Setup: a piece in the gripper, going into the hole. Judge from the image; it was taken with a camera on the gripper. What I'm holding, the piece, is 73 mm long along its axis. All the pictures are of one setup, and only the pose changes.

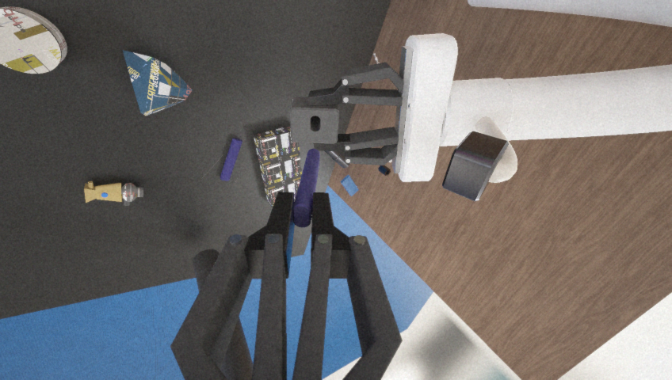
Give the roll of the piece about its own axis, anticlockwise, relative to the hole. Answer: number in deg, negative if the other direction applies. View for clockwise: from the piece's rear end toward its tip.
0

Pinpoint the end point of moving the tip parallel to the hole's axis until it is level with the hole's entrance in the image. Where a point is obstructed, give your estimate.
[315, 126]

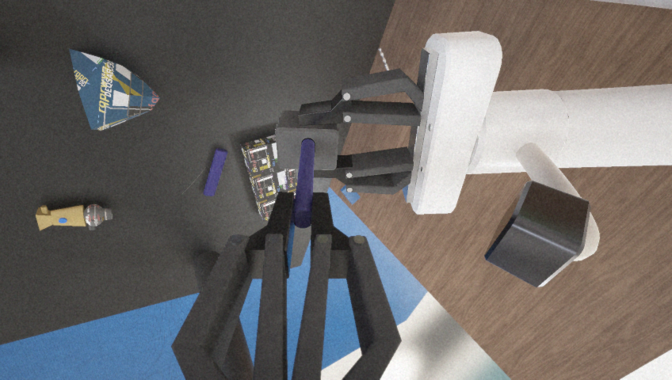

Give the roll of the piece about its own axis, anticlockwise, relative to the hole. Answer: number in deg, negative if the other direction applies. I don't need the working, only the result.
0

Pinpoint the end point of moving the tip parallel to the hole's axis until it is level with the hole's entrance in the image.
[308, 147]

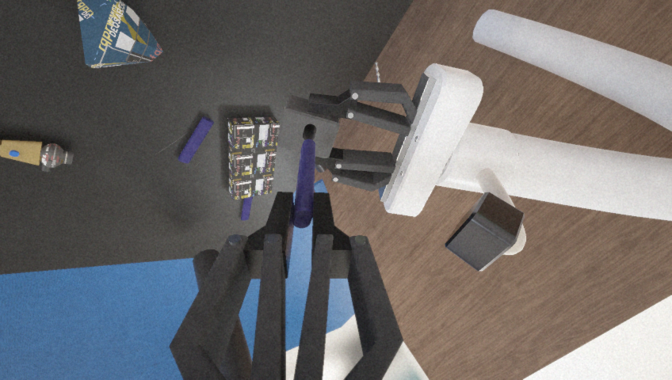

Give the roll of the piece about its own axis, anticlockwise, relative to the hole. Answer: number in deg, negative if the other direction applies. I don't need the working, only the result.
0

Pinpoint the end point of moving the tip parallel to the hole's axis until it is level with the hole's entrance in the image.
[309, 132]
